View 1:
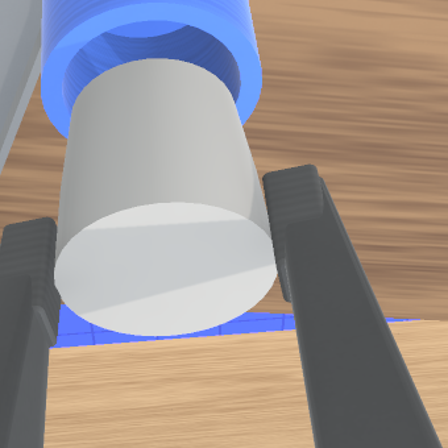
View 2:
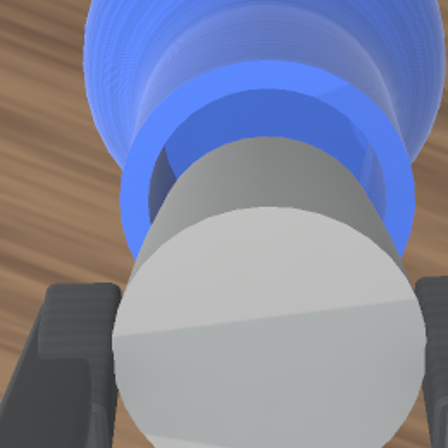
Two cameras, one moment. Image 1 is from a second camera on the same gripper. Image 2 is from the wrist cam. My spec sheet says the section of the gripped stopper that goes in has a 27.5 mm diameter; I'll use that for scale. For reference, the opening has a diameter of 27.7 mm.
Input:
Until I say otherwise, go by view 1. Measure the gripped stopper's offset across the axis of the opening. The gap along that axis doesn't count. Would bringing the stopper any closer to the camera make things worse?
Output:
Yes

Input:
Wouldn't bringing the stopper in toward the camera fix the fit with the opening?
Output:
No

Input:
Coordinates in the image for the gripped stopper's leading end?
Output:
(153, 119)

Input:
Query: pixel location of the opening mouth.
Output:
(151, 89)

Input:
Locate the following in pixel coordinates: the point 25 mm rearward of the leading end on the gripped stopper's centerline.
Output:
(165, 255)

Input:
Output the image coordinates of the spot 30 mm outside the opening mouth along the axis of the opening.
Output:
(165, 243)

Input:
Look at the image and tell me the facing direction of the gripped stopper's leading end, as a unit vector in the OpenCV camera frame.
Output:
[-0.07, -0.73, 0.68]

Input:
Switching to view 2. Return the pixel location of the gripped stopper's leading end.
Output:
(267, 241)

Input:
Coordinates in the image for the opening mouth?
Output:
(267, 203)

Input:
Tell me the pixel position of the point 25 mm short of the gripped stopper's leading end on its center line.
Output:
(269, 339)

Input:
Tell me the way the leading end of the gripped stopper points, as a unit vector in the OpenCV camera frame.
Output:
[-0.01, -0.35, 0.93]

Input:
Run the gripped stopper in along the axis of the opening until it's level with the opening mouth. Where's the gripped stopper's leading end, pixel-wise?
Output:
(266, 216)

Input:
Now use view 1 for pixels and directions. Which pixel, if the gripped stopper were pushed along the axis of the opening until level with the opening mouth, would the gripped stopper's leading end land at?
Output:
(150, 82)
